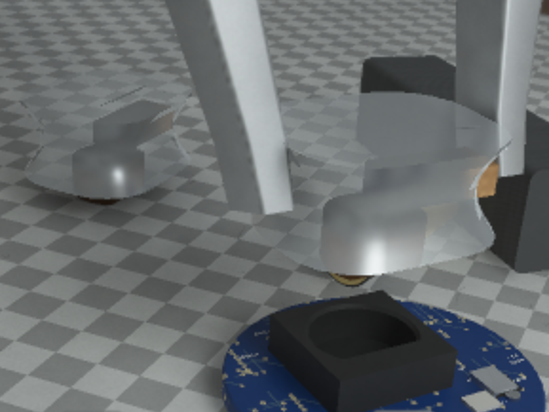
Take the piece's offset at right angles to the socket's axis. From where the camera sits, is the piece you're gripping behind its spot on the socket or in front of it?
Behind
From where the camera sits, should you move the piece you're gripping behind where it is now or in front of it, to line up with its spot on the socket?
In front
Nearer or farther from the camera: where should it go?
nearer
